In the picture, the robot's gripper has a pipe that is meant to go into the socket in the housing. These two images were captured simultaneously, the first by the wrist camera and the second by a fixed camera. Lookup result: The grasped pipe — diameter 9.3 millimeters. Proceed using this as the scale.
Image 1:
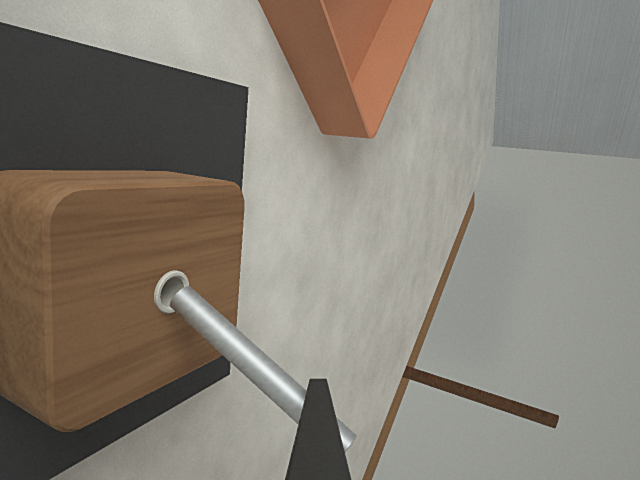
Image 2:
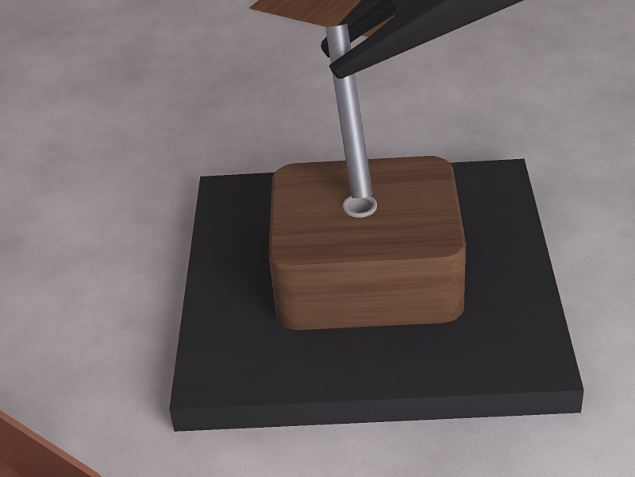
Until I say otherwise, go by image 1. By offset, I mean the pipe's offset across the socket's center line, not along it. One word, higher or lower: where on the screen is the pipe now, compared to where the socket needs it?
lower
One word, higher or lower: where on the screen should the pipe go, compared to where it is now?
higher
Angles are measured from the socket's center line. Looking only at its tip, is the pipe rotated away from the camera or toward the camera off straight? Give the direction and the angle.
Toward the camera, 18°
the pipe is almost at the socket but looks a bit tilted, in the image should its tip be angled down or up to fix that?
its tip should be angled down.
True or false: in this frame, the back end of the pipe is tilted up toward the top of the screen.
False
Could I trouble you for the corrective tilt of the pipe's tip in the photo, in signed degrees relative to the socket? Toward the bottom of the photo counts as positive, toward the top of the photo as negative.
+22°
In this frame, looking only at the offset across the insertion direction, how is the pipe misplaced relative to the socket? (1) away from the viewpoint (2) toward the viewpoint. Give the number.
2
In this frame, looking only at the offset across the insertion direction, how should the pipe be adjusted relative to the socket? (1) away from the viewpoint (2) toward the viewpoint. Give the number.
1
